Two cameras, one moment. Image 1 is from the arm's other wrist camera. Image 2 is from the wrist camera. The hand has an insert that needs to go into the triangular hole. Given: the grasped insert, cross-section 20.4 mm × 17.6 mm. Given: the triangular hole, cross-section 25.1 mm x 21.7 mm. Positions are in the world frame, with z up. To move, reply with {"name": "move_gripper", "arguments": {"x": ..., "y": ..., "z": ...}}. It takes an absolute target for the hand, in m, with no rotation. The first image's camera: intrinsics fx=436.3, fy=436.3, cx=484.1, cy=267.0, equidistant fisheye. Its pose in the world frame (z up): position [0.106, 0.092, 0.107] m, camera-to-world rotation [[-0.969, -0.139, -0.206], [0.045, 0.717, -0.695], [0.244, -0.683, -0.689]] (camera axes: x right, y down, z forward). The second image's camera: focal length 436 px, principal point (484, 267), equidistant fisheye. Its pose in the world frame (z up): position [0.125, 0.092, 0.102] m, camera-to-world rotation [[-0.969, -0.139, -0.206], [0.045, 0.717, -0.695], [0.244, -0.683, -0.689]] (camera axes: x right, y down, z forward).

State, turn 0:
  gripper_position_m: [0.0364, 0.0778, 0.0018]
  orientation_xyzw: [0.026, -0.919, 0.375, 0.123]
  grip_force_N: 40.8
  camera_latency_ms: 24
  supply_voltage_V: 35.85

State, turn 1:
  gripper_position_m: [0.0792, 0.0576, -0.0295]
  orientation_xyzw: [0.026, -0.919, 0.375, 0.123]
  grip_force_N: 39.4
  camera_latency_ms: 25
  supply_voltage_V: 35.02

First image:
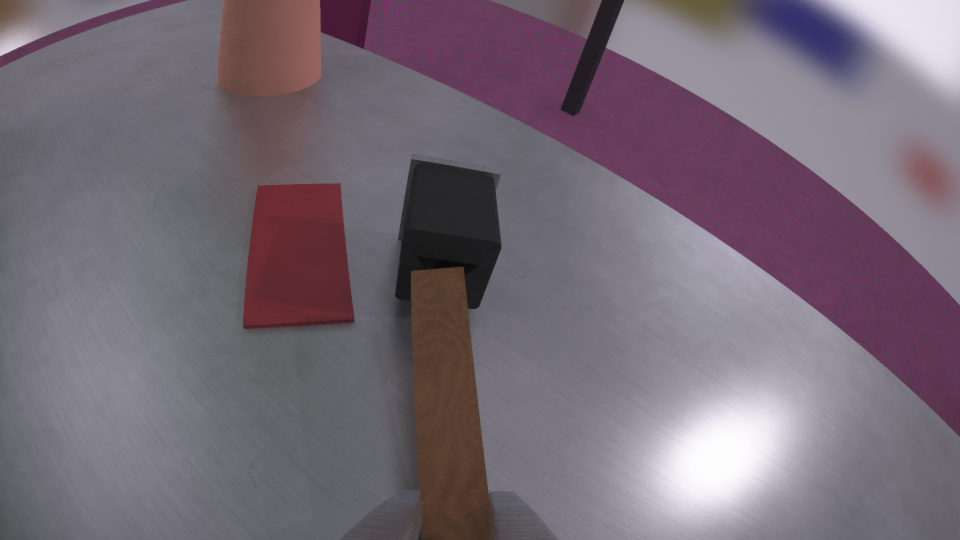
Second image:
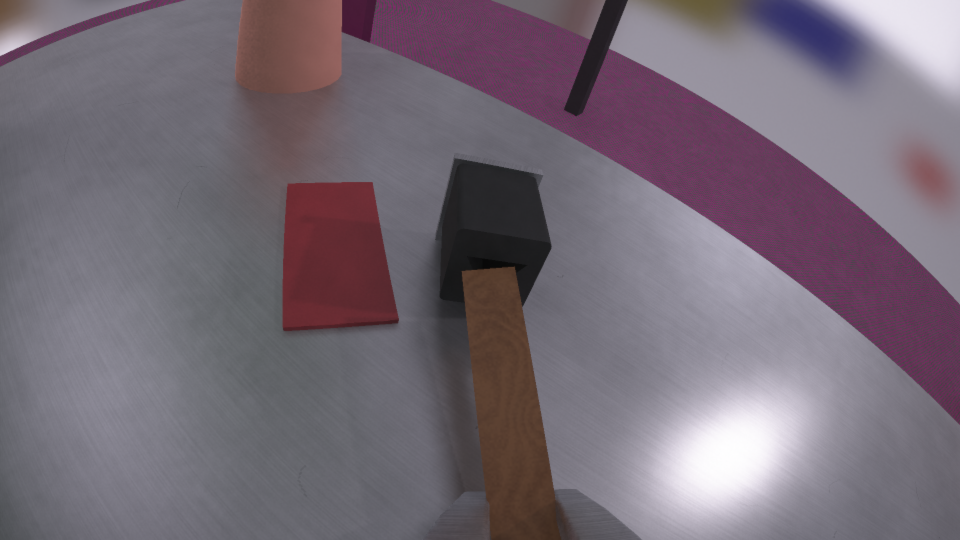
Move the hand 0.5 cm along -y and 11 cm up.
{"name": "move_gripper", "arguments": {"x": 0.0792, "y": 0.0526, "z": 0.0805}}
